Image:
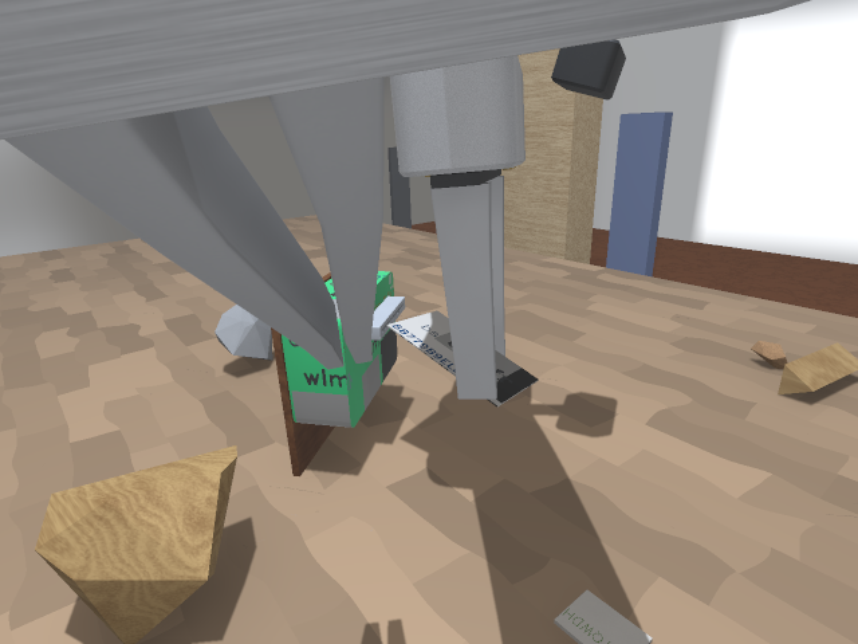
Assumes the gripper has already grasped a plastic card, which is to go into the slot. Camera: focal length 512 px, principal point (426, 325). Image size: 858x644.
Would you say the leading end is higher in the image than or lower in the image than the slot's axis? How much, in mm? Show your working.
Leading end at (413, 317), slot at (393, 316)
Gap along the axis ≈ 13.5 mm
Pushed straight in, it lands at (393, 316)
Its miss has a component of 0.2 px up in the image
Scale that way ≈ 1.5 px/mm
Offset = 0.2 / 1.5 = 0.1 mm
Answer: higher, 0.1 mm

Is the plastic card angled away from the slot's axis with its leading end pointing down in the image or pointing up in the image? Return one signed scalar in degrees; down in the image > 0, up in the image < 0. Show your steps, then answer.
Leading end at (413, 317)
50 mm back along its center line: (472, 359)
If it were straight, that would be at (489, 320)
The difference has a component of 38.2 px down in the image
At about 1.59 px/mm, that's 38.2 / 1.59 = 24.0 mm
Its back end leans asin(24.0 / 50) = 29° that way, so its leading end points up in the image
Answer: -29

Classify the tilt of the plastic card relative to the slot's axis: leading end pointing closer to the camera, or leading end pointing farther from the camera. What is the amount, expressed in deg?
farther, 18°

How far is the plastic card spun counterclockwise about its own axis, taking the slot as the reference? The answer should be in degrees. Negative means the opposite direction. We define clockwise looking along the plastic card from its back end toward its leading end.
-3

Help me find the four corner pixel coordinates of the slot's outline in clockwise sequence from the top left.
(403, 303), (403, 305), (382, 332), (382, 330)

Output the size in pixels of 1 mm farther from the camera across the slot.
0.4

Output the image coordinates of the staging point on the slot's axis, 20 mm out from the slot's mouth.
(422, 318)

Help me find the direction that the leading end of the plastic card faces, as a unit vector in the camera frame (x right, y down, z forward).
[-0.74, -0.52, 0.43]
